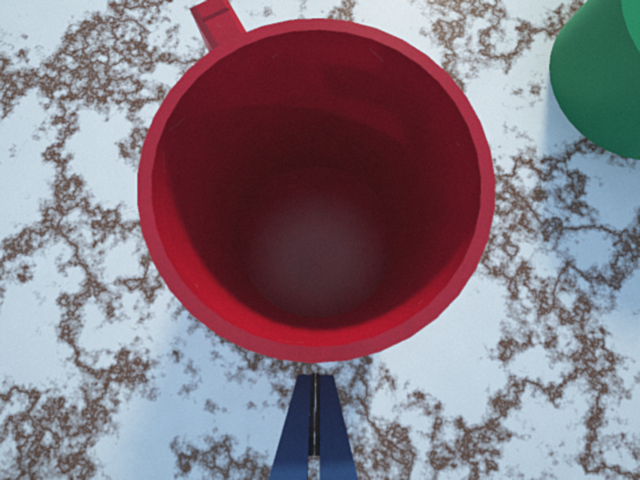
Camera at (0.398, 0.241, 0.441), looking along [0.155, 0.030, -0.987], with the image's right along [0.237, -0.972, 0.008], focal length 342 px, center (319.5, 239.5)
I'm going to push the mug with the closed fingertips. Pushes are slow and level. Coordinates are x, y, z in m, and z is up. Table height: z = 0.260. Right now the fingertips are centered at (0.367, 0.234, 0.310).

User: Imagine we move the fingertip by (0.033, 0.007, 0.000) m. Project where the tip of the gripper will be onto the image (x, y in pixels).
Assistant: (317, 288)

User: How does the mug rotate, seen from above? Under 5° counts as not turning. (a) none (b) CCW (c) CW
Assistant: a
